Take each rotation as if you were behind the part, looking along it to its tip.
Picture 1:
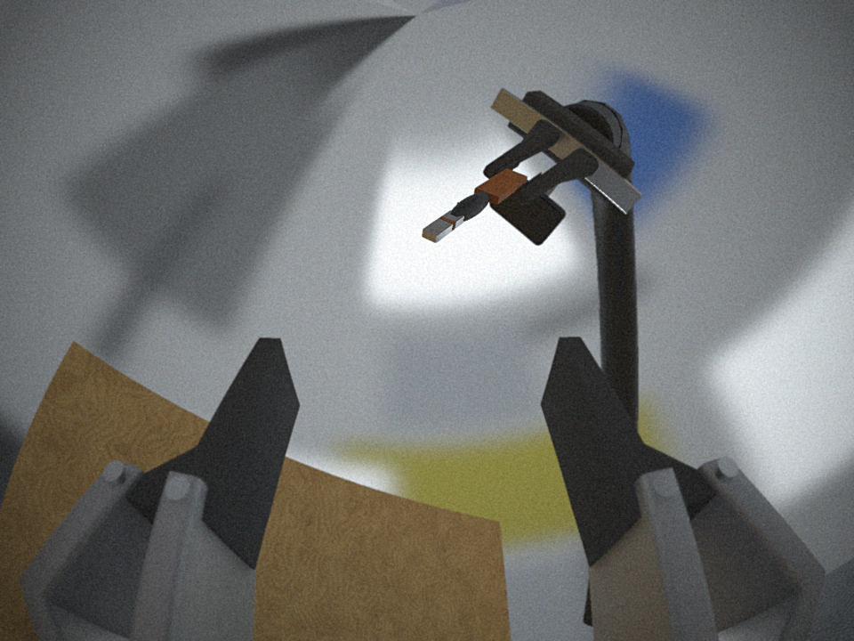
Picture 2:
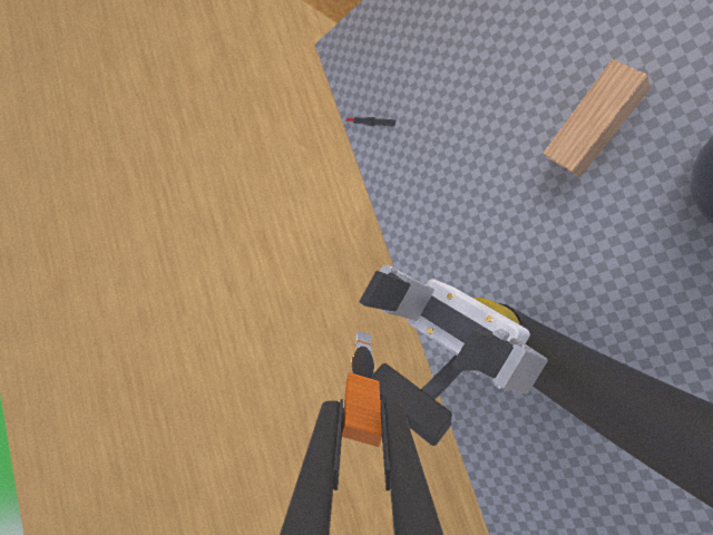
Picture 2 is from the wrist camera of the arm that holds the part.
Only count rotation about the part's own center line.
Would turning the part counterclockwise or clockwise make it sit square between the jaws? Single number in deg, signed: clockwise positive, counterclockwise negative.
-17

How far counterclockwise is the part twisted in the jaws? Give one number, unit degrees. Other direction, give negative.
-17
